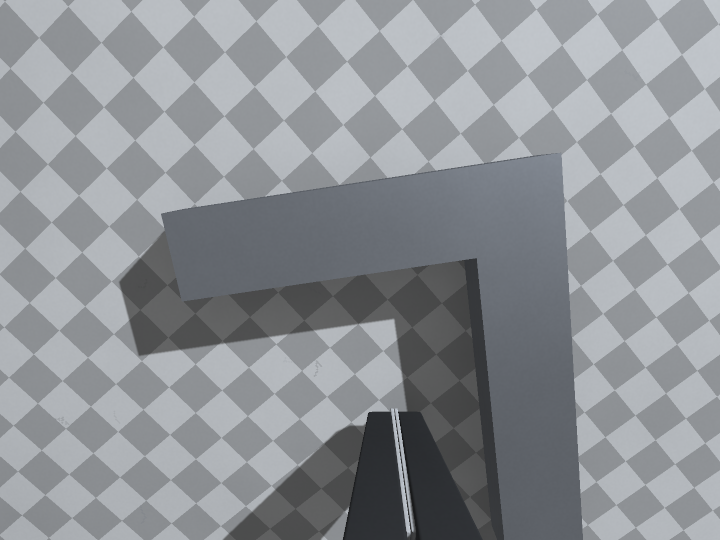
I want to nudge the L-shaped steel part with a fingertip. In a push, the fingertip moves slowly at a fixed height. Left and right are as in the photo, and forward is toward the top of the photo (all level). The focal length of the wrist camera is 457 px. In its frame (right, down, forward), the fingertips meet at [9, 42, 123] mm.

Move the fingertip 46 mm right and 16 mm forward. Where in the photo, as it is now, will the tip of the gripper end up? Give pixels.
[570, 370]

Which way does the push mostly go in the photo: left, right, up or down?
right

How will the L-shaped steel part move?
It slides, and turns counterclockwise by about 25° (seen from above).
